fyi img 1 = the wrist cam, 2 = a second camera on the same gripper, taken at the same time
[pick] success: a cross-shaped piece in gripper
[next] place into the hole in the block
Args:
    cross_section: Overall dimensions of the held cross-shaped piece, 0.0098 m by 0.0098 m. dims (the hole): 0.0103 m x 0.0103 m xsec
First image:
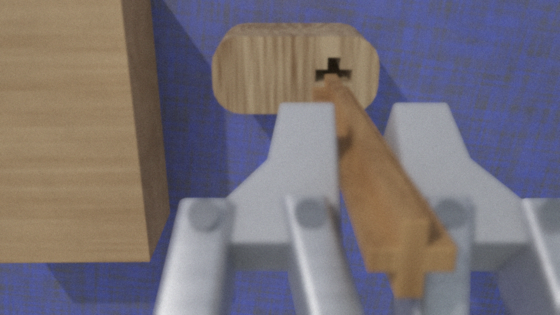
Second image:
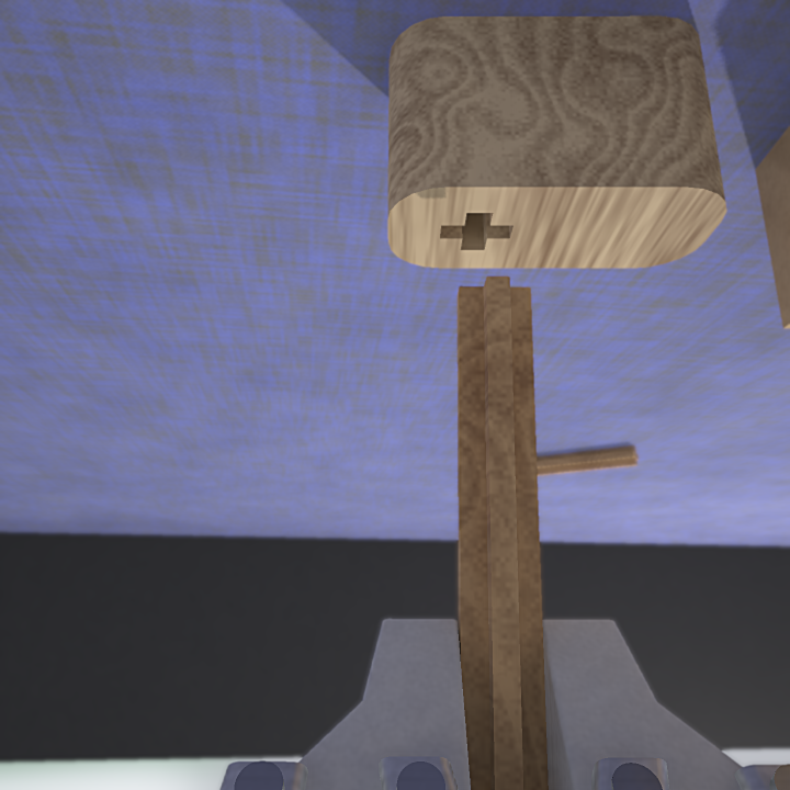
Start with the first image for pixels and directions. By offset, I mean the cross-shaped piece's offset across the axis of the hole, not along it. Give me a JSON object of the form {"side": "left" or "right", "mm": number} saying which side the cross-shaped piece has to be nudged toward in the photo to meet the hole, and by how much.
{"side": "right", "mm": 2}
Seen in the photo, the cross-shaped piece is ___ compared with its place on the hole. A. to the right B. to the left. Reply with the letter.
B
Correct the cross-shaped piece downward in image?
No
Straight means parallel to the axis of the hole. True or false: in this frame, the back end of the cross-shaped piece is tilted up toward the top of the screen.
True
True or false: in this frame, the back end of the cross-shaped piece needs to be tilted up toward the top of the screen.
False
